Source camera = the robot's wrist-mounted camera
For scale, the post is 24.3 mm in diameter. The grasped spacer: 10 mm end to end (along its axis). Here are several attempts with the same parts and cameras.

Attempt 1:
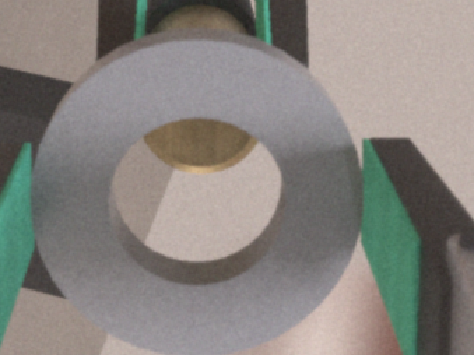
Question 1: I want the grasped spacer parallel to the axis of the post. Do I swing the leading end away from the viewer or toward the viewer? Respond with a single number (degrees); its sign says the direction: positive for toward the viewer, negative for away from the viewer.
0
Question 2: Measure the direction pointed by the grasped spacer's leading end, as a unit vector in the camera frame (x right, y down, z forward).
[-0.03, -0.19, 0.98]

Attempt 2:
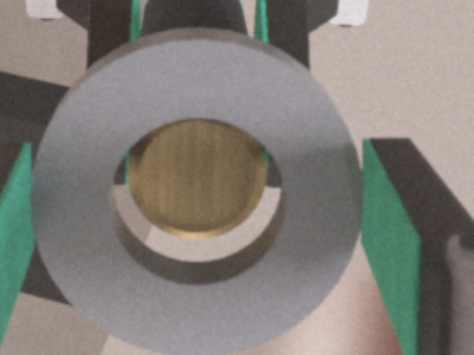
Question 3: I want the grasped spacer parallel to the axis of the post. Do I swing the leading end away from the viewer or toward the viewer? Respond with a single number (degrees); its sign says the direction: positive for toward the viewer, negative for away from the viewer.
0
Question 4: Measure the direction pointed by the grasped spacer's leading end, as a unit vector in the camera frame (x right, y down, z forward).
[-0.03, -0.19, 0.98]

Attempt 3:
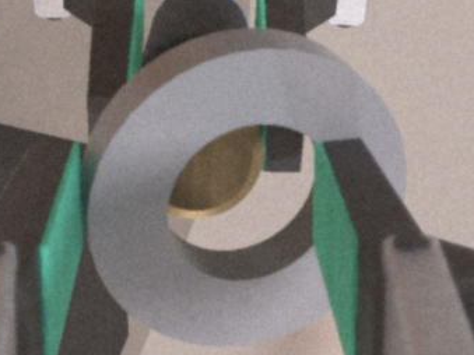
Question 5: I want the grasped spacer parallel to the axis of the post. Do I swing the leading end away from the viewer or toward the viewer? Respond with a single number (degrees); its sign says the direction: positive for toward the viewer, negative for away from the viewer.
-13
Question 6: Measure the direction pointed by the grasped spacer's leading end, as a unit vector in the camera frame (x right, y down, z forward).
[-0.27, -0.33, 0.90]

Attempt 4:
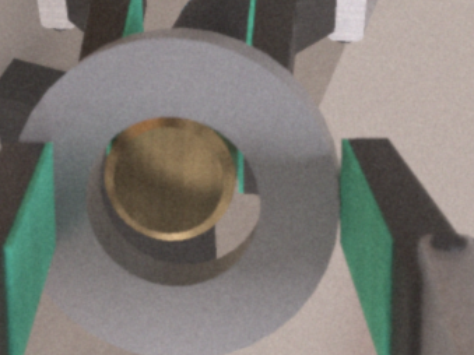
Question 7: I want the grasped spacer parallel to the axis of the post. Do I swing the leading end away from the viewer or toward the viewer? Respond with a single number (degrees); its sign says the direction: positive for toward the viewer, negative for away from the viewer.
0
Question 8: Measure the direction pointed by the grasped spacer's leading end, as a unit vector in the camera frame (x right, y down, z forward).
[0.12, -0.15, 0.98]

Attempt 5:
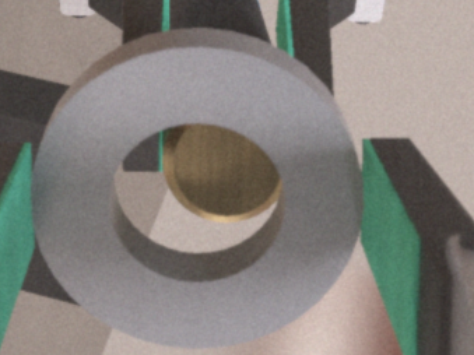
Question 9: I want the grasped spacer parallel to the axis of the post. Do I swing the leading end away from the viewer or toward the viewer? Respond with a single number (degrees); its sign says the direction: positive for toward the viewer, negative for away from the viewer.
-7
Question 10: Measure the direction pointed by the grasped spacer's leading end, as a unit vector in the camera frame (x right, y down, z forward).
[-0.01, -0.30, 0.95]

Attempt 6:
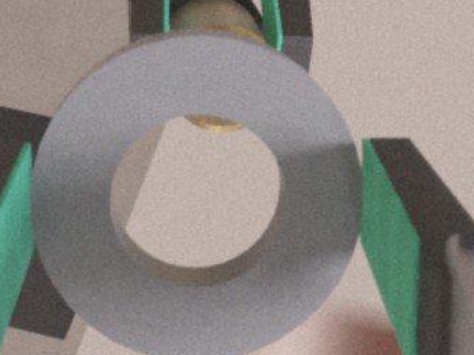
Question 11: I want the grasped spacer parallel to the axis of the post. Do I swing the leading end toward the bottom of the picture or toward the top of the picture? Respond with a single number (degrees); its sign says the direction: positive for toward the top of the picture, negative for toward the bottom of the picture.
3
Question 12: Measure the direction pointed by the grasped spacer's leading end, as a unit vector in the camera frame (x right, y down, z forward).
[-0.06, -0.11, 0.99]

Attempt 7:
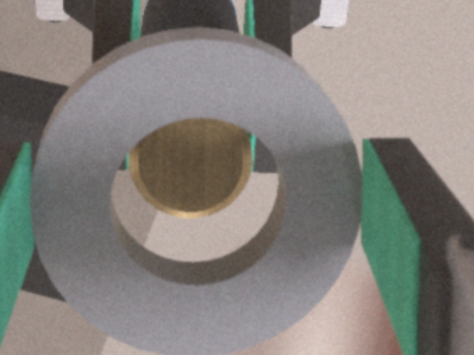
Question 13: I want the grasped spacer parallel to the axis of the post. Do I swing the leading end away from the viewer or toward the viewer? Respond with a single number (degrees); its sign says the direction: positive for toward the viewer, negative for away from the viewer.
0
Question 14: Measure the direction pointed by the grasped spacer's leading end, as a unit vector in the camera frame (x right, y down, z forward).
[-0.09, -0.19, 0.98]

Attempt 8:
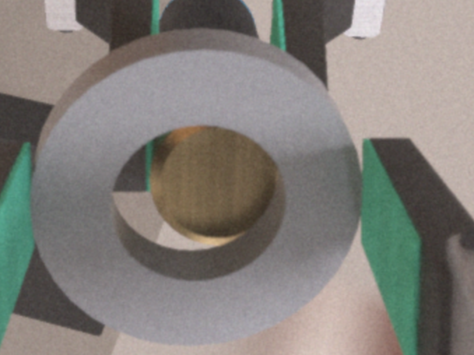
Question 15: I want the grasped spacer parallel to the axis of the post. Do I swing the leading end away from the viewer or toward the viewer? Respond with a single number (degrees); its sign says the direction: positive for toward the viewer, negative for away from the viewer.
-10
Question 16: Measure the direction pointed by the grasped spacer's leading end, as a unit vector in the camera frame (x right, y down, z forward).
[-0.10, -0.34, 0.94]
